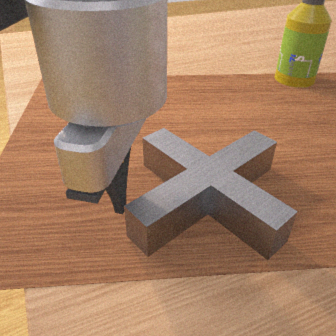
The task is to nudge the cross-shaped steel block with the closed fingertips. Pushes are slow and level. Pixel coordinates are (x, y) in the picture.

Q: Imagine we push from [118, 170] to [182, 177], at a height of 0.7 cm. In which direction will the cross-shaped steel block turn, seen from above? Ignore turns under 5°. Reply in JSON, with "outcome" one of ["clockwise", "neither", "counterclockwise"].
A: {"outcome": "clockwise"}
